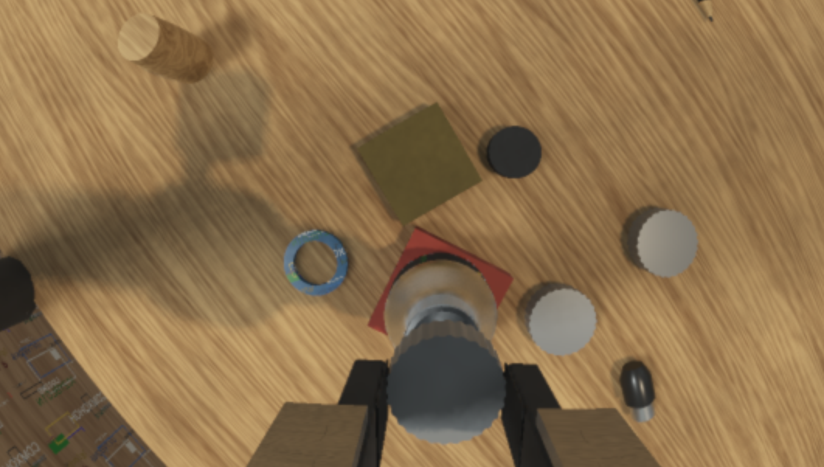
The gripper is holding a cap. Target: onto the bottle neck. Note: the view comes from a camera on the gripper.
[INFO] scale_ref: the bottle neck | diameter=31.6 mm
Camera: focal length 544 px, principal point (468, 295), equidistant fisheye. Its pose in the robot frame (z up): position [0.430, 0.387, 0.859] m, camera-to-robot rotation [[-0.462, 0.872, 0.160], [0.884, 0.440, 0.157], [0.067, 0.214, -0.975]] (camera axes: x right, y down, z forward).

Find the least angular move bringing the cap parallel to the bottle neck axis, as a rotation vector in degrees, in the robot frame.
[1, -2, 0]
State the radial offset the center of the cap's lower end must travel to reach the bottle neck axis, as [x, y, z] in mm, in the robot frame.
[-0.9, -0.5, 0.0]
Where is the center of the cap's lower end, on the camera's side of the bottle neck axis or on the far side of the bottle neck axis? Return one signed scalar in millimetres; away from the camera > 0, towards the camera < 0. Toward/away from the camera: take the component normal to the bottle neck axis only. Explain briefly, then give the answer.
Leading end at (444, 372), bottle neck at (442, 342)
Gap along the axis ≈ 31.8 mm
Pushed straight on, it lands at (442, 345)
Its miss has a component of 2.4 px away from the camera
Scale that way ≈ 2.38 px/mm
Offset = 2.4 / 2.38 = 1.0 mm
So: 1.0
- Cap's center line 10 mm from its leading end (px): (445, 384)
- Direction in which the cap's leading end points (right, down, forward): [-0.07, -0.25, 0.97]
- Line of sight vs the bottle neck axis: 17 degrees
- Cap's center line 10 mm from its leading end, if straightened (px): (445, 383)
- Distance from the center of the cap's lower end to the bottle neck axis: 1.0 mm
